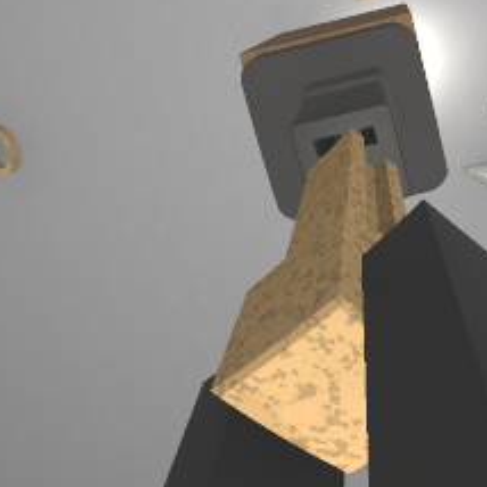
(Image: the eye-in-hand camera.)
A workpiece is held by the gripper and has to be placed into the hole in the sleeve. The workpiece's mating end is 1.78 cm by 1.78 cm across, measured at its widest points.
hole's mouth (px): (350, 161)
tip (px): (353, 168)
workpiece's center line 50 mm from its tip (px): (350, 252)
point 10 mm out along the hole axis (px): (350, 173)
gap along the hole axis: 6.1 mm
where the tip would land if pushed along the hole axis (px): (353, 162)

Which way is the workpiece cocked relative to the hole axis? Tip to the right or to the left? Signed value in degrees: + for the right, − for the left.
0.8

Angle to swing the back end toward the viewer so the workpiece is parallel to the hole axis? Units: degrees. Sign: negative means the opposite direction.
0.1

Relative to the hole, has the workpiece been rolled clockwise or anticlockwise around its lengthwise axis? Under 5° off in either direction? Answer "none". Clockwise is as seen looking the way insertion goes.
anticlockwise

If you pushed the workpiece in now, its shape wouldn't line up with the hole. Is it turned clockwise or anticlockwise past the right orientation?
It's turned anticlockwise past it.
